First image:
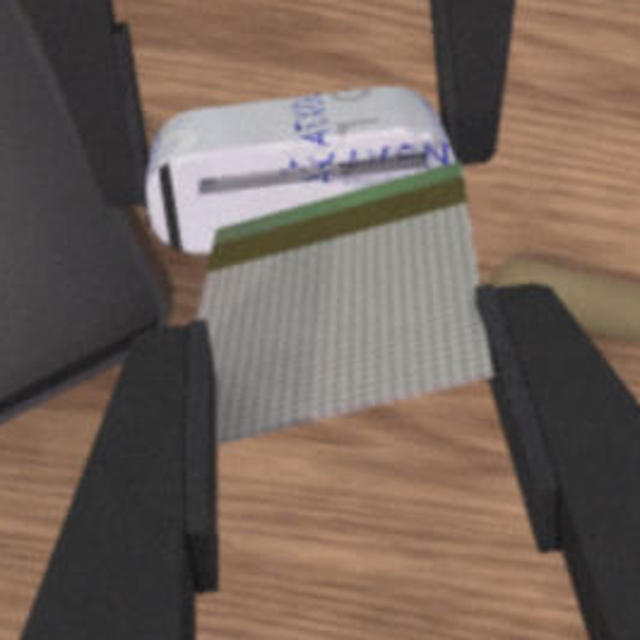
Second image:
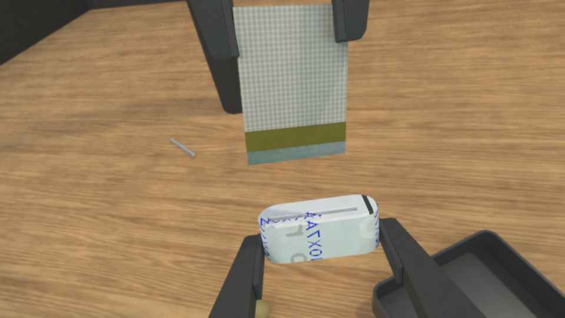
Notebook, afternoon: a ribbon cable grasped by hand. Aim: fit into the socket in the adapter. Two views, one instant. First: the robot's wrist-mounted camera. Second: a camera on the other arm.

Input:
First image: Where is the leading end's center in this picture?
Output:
(337,199)
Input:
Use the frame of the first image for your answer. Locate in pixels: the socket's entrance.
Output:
(313,174)
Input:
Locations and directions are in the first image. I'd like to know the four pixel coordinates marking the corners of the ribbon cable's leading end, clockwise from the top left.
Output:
(217,228), (457,161), (460,169), (220,235)
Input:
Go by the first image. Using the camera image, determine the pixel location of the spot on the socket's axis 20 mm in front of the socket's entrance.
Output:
(323,245)
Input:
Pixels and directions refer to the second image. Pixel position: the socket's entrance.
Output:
(312,213)
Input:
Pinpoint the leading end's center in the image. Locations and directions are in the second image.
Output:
(297,158)
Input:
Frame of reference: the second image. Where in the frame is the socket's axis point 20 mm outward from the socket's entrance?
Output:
(305,161)
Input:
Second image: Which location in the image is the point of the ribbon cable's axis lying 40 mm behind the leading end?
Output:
(292,11)
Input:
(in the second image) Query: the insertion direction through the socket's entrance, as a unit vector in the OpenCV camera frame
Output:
[0.14, 0.91, 0.39]
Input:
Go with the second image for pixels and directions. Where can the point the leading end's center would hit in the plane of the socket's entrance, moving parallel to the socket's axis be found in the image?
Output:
(307,228)
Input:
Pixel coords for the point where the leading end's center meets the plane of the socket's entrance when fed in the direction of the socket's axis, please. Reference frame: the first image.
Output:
(322,116)
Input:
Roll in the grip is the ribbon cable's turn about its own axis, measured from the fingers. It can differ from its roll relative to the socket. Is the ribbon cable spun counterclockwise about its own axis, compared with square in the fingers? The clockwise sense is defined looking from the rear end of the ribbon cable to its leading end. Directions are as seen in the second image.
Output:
yes
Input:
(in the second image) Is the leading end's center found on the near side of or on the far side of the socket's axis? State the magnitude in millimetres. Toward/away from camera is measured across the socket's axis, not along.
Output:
near side, 8 mm
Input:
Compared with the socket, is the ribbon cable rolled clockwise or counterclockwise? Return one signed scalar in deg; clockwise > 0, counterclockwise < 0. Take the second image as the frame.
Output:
-12
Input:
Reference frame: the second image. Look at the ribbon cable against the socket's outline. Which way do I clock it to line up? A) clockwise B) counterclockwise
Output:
A
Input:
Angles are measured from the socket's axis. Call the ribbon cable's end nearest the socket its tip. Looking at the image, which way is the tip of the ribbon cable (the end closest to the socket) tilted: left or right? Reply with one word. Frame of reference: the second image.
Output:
left
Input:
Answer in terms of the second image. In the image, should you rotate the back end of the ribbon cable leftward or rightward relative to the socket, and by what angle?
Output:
Leftward, 6°
